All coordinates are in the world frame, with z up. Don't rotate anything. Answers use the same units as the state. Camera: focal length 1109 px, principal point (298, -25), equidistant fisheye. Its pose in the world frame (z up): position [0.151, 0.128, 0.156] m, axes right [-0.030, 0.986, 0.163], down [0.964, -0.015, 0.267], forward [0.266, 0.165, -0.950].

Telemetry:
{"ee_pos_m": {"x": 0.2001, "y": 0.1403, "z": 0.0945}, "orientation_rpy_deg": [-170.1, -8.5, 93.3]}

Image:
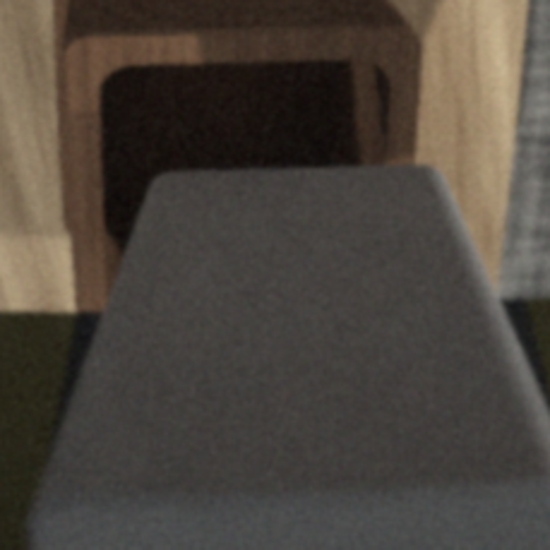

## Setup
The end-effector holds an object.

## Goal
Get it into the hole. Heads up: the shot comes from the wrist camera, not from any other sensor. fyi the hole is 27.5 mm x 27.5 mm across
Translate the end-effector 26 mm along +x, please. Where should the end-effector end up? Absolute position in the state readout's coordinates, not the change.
{"x": 0.2261, "y": 0.1403, "z": 0.0945}
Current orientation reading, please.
[-170.1, -8.5, 93.3]
